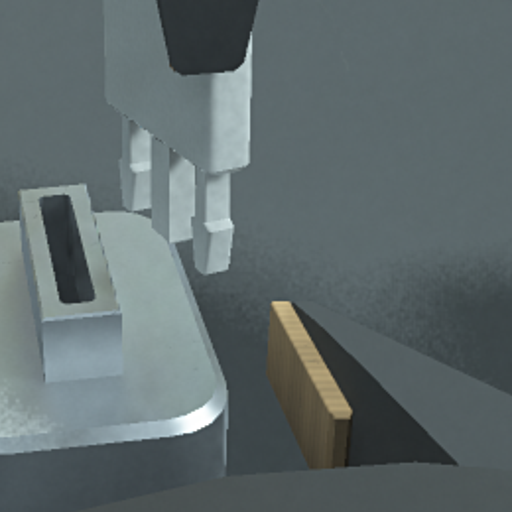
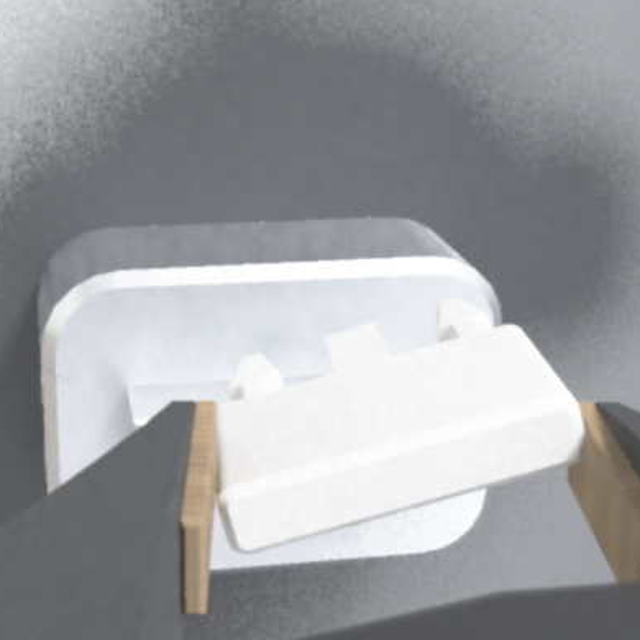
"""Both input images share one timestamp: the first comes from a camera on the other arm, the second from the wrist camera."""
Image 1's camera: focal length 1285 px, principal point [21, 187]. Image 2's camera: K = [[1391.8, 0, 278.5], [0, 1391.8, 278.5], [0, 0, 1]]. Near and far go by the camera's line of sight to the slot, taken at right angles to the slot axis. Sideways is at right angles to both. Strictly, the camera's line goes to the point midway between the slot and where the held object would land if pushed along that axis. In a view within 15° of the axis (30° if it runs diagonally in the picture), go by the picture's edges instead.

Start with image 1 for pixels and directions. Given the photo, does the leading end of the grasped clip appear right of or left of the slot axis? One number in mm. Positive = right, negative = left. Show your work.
Leading end at [172, 235], slot at [65, 245]
Gap along the axis ≈ 4.4 mm
Pushed straight in, it lands at [172, 258]
Its miss has a component of 107.0 px right
Scale that way ≈ 6.34 px/mm
Offset = 107.0 / 6.34 = 16.9 mm
=> 16.9
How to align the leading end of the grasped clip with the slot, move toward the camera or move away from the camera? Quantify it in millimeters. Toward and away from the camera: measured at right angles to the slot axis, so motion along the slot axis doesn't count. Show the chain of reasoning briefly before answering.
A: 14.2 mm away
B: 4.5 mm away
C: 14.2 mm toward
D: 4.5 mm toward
Image 1: leading end at [172, 235], slot at [65, 245]
Image 2: leading end at [353, 344], slot at [288, 455]
Let g be the gap along the axis, d the offset away from image 1's camera, and s the offset to the right in image 1
s ≈ 16.9 mm
In image 1 it looks 0.8 mm out along the axis: 0.84 g + 0.54 d - 0.03 s = 0.8
In image 2 it looks 12.8 mm across the axis (right is positive): -0.85 d + 0.53 s = 12.8
Solving: g = 4.5 mm, d = -4.5 mm
=> B
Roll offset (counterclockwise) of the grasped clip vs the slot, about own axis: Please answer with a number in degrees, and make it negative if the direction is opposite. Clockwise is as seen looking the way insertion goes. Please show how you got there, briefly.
Across its leading end, its midline runs from [160, 237] to [185, 232]
Matched to the slot, that would run from [159, 236] to [186, 234]
So it's rolled about 16° counterclockwise
=> 16
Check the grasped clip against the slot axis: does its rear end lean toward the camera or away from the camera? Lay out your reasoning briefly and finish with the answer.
If it were straight, the grasped clip would be seen about 58° from end-on
It's seen about 65° from end-on
Its rear end leans 65 - 58 = 7° away from the camera, so its leading end points toward the camera
=> Away
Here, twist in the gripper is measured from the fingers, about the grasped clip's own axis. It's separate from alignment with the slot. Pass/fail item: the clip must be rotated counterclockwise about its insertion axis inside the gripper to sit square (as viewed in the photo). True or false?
False
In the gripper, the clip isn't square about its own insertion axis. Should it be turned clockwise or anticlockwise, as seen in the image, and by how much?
clockwise, 16°
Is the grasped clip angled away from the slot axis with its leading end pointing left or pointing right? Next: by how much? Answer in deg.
0°
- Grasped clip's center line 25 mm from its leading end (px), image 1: [172, 81]
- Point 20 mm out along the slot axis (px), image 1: [59, 134]
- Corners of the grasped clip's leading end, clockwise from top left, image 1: [121, 204], [145, 200], [229, 269], [203, 275]
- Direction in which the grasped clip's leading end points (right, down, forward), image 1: [0.05, 0.92, 0.39]
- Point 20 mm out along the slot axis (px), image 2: [322, 527]
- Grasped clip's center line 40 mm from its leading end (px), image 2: [404, 479]
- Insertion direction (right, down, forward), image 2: [-0.19, -0.29, 0.94]
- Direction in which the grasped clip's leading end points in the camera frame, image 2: [-0.07, -0.27, 0.96]
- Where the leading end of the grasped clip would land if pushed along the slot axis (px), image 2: [345, 332]
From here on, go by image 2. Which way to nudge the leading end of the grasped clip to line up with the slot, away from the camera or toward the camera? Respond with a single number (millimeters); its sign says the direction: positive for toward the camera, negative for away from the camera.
-10.7
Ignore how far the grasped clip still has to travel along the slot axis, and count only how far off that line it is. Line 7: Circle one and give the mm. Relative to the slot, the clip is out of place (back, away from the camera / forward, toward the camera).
Forward, toward the camera, 10.7 mm
